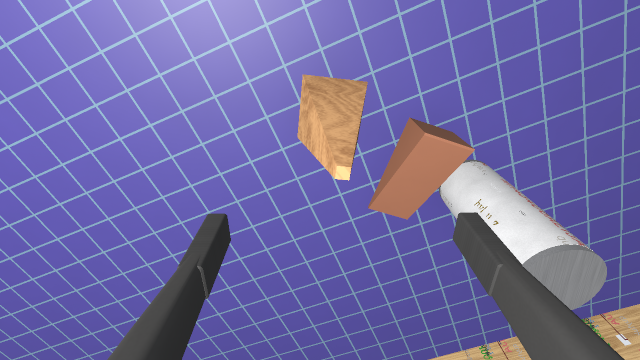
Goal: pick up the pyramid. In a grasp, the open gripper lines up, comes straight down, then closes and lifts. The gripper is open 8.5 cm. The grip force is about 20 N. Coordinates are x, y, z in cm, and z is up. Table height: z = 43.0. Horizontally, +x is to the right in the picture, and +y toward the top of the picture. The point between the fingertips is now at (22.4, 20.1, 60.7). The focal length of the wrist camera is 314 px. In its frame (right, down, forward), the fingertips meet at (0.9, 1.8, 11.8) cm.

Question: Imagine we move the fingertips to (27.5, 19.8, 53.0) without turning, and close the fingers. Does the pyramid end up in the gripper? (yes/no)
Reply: no

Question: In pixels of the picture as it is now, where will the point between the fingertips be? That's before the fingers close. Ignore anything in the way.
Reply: (417, 156)

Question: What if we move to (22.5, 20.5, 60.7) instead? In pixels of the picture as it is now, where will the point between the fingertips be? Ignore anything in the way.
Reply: (345, 216)

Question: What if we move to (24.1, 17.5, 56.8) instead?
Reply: (367, 224)
